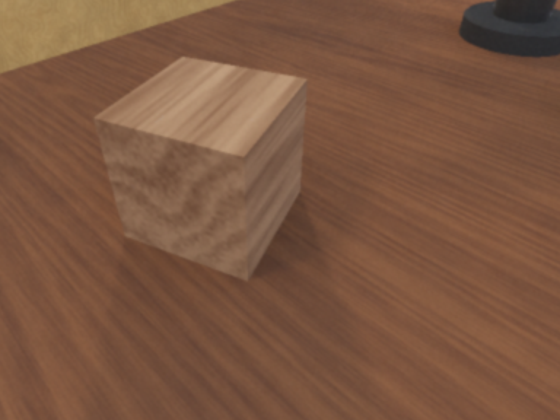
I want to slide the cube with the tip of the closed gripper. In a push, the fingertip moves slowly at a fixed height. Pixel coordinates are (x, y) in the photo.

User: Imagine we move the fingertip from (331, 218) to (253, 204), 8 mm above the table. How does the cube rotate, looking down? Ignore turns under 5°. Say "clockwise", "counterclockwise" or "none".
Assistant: none
